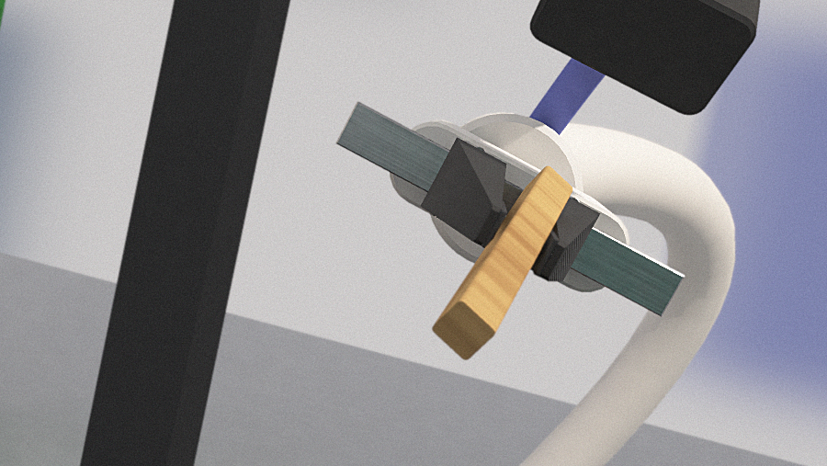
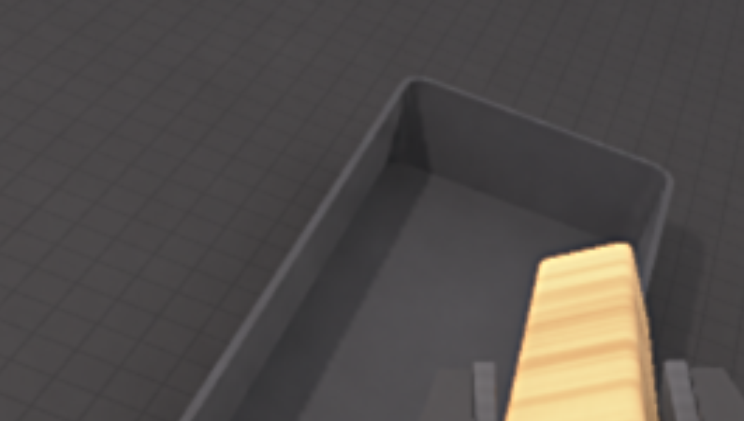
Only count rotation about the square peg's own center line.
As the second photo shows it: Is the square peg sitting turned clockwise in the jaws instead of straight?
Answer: No
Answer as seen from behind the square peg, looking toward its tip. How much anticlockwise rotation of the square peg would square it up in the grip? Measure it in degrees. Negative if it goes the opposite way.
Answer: -13.6
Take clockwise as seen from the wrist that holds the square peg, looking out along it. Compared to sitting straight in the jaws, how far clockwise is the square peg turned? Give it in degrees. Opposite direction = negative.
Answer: -13.6
